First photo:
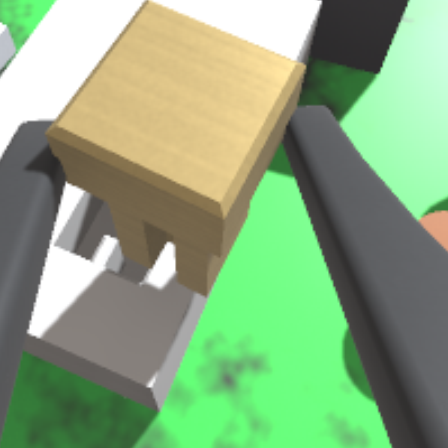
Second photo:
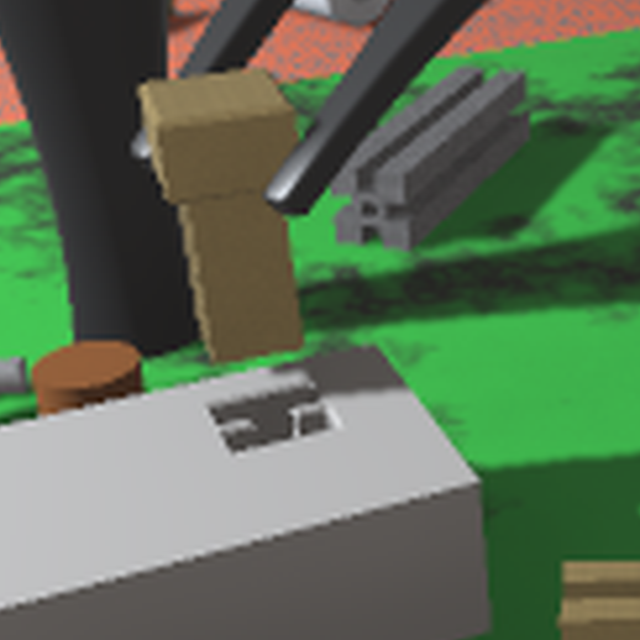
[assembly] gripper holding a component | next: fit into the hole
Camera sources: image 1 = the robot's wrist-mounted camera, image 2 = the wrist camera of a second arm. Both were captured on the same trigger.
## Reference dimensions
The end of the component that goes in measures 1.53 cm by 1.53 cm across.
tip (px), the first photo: x=186, y=235
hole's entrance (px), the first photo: x=119, y=219
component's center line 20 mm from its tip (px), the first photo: x=185, y=185
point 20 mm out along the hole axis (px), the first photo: x=106, y=171
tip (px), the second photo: x=251, y=338
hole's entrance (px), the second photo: x=273, y=414
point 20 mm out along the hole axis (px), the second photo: x=258, y=308
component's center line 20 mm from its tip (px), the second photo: x=235, y=232
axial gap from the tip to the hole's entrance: 8 mm
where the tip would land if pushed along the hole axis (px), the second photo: x=257, y=378
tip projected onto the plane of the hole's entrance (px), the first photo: x=187, y=251
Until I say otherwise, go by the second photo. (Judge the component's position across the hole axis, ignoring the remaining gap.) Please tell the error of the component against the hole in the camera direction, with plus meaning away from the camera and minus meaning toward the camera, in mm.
+14 mm
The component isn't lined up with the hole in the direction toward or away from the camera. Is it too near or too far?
Too far
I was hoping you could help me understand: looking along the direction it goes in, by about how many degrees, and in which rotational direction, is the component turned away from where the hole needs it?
4° clockwise
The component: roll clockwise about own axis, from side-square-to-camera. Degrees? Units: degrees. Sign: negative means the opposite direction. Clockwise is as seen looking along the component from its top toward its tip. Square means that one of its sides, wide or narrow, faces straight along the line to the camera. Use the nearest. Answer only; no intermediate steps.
-6
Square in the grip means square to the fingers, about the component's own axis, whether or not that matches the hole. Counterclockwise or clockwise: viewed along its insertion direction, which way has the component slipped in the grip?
It has slipped clockwise in the grip.
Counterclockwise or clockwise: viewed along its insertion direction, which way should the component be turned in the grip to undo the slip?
It should be turned counterclockwise in the grip.
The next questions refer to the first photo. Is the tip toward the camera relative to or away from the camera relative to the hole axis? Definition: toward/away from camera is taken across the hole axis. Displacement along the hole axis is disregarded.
toward
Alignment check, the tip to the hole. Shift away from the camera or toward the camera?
away
